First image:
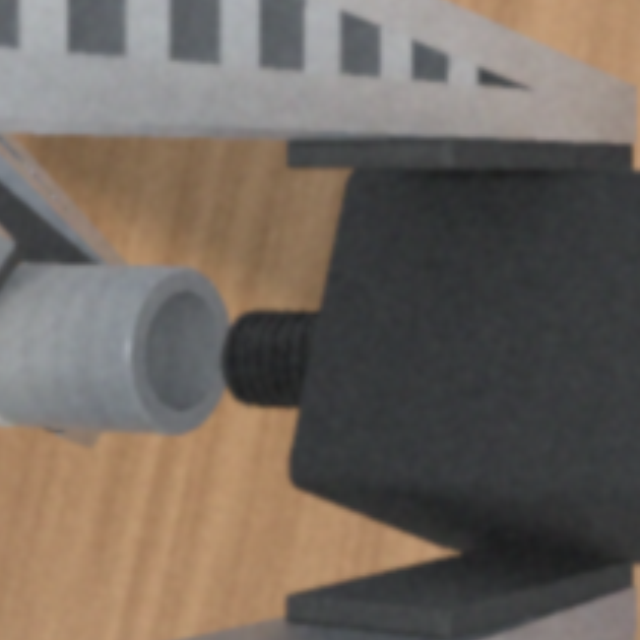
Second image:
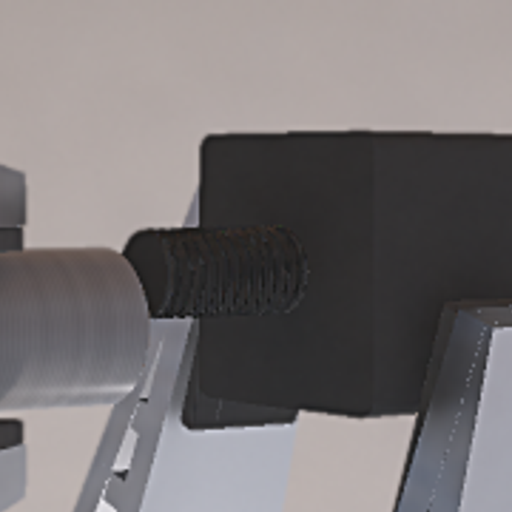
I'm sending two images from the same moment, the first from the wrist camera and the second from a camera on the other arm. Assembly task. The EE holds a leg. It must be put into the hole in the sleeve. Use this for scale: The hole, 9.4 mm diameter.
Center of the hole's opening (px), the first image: [183, 350]
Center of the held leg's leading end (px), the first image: [249, 357]
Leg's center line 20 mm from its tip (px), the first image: [460, 367]
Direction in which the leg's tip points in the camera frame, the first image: [-0.87, 0.01, 0.49]
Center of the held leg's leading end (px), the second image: [142, 273]
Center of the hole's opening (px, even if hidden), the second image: [107, 325]
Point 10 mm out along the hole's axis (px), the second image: [202, 321]
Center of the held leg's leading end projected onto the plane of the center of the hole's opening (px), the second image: [112, 274]
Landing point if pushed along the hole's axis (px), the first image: [218, 356]
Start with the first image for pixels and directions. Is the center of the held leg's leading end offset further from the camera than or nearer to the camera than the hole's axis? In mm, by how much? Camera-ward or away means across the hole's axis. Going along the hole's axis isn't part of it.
Further, 4.4 mm
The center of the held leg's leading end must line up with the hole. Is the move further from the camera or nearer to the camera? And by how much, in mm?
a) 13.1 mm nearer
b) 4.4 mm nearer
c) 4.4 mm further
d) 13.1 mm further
b
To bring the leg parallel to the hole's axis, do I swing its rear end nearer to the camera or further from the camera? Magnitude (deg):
0°
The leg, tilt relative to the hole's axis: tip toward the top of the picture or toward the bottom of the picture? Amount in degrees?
0°
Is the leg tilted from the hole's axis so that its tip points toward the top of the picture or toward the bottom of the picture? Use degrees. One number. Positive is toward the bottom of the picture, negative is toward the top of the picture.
0
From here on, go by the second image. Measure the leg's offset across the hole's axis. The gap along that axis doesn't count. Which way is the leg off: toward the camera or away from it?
Toward the camera, 1.1 mm.
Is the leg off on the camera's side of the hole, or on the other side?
the camera's side
